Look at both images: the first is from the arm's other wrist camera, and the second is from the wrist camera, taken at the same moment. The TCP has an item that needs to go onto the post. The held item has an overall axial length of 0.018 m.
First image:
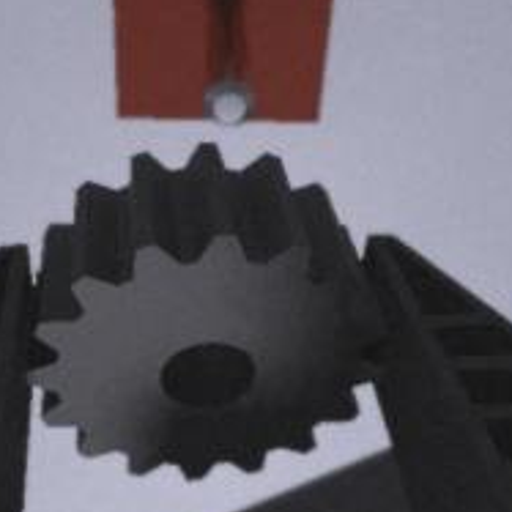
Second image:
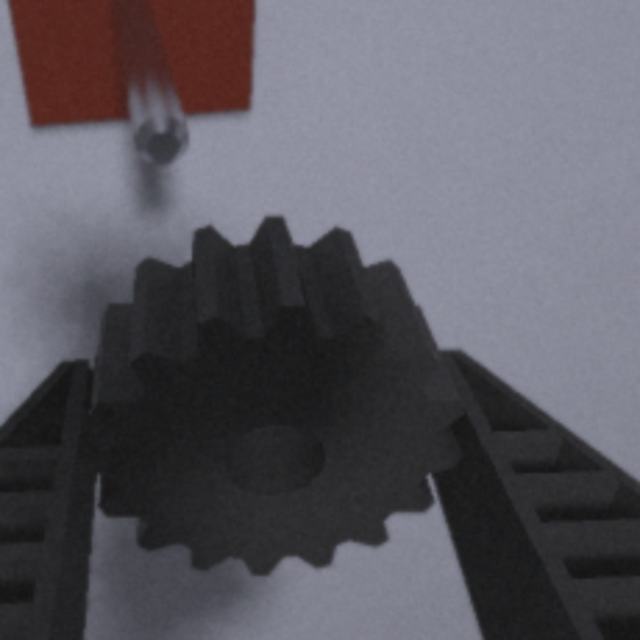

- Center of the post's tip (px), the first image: (229, 108)
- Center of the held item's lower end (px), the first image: (194, 277)
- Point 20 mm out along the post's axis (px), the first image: (231, 152)
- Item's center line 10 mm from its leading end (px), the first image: (201, 329)
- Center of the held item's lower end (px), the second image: (260, 362)
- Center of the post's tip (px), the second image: (163, 147)
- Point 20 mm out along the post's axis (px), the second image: (178, 210)
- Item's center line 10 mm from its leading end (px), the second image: (267, 414)
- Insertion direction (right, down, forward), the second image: [-0.17, -0.70, 0.69]
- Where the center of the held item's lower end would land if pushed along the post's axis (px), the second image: (194, 139)
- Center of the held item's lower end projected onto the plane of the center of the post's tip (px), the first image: (200, 112)
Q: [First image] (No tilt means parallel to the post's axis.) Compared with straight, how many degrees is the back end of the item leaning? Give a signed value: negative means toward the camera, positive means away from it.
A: +7°
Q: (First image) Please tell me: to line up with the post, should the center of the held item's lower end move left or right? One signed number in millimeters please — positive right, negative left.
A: 5.7
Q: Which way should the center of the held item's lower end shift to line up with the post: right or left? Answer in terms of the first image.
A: Right
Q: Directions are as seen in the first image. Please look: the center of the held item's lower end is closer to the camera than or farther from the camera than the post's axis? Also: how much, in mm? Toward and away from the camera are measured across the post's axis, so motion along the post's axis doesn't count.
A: 0.8 mm farther
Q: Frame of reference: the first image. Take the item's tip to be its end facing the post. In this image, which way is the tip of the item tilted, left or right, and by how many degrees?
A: Left, 7 degrees
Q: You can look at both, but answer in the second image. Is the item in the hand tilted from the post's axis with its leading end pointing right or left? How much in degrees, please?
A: 5° right
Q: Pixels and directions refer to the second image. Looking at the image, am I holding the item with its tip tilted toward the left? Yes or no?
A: No
